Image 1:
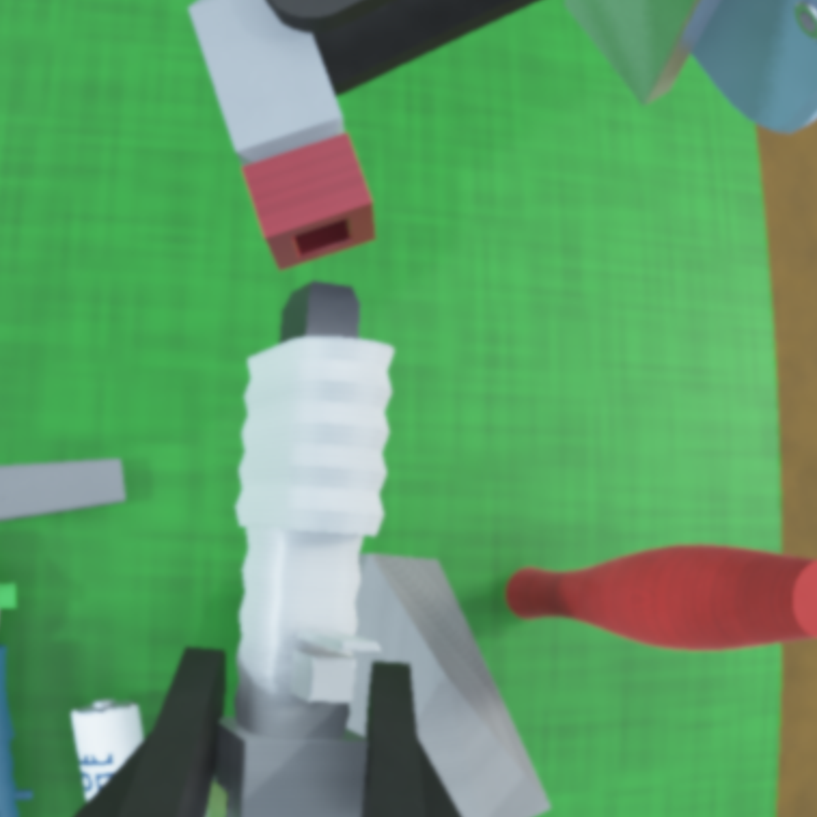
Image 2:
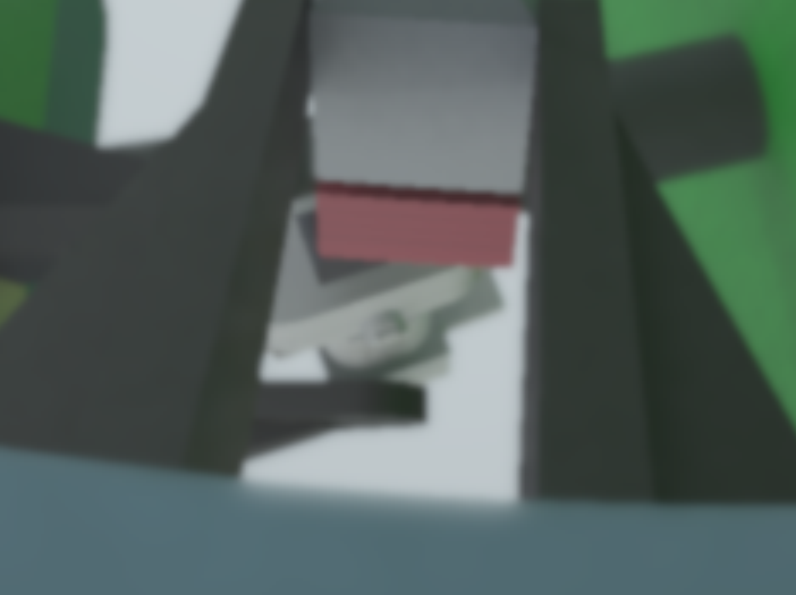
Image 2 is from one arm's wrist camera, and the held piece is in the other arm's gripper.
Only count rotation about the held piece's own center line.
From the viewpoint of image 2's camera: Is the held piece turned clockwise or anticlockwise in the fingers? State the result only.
anticlockwise
